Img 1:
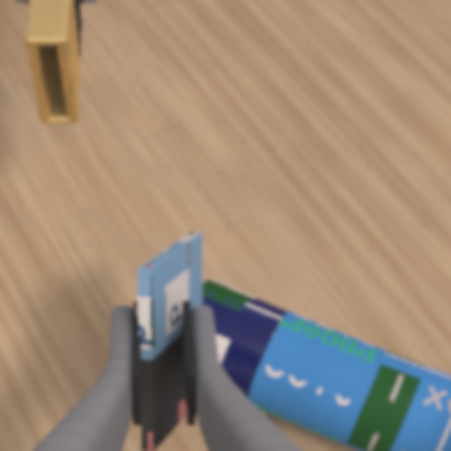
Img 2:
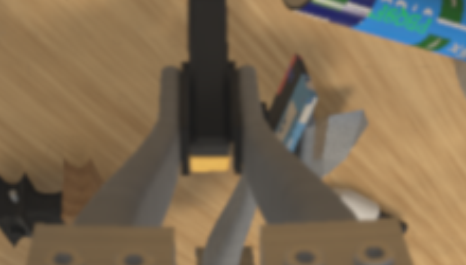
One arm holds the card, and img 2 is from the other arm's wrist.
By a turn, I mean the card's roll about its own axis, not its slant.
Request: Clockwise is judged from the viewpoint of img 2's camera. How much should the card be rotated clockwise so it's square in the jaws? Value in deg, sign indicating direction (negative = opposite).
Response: -22

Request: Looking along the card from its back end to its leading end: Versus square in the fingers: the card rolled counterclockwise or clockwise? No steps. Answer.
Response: Counterclockwise

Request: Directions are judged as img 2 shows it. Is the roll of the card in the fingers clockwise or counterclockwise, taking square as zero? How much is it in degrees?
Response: 22° clockwise

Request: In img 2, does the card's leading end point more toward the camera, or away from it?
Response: Toward
